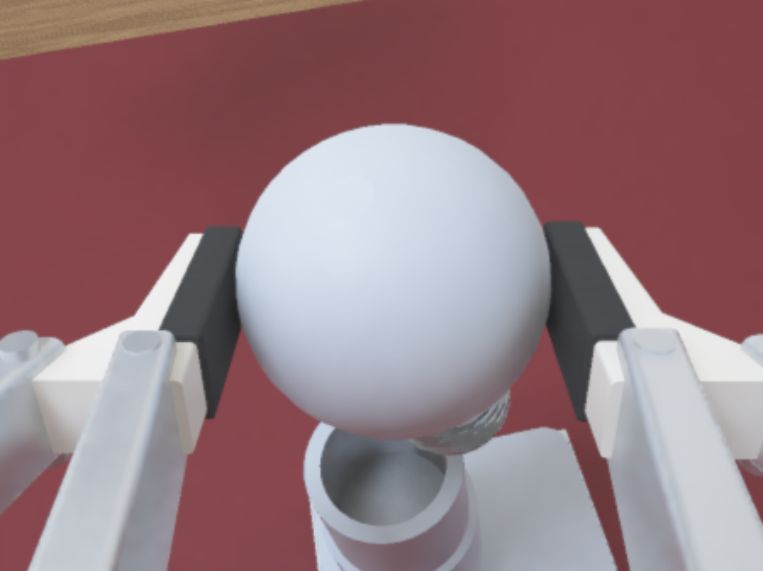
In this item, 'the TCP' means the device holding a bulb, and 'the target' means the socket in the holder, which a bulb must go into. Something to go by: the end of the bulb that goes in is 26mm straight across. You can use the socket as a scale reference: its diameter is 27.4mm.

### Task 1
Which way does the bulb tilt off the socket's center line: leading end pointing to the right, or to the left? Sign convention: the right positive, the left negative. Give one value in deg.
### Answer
7.7
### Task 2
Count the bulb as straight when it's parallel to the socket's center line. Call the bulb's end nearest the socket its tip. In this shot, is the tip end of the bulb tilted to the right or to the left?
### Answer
It's tilted to the right.
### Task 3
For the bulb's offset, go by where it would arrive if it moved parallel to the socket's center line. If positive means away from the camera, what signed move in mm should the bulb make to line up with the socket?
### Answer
-8 mm
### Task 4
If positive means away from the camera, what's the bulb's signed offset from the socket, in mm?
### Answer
+8 mm
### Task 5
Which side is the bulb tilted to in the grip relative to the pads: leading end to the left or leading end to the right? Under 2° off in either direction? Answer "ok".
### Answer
right
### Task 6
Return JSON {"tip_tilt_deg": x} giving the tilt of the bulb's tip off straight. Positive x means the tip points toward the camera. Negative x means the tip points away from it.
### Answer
{"tip_tilt_deg": -6.8}
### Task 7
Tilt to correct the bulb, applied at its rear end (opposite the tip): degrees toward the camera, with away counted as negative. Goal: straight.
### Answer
-6.8°
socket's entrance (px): (382, 462)
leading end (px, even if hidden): (450, 398)
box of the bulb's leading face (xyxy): [397, 347, 506, 452]
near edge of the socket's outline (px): (394, 524)
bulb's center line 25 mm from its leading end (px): (428, 355)
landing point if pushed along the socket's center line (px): (452, 411)
